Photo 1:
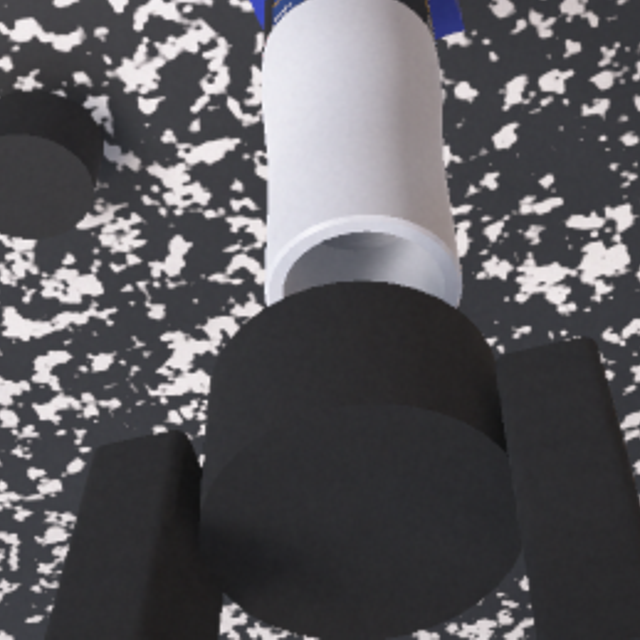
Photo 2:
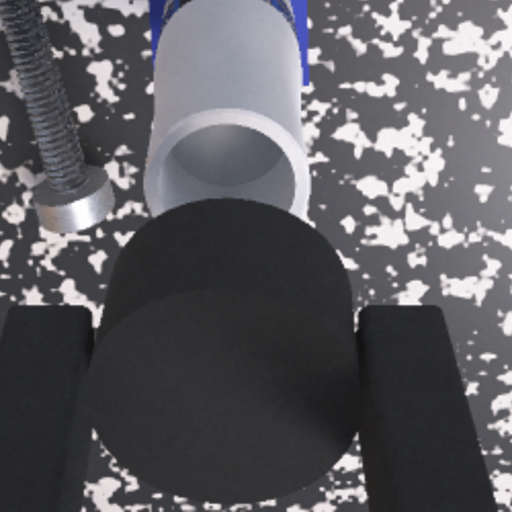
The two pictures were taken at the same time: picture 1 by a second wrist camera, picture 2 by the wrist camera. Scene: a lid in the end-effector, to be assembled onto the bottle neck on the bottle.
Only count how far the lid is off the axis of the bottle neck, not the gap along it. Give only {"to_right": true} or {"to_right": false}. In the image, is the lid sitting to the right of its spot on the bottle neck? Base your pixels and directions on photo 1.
{"to_right": false}
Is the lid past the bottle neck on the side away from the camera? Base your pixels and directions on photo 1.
No
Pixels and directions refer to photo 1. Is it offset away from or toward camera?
Toward
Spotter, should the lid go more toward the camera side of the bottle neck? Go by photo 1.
No
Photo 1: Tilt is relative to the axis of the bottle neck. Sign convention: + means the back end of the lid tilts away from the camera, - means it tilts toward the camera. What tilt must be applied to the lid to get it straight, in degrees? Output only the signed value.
+5
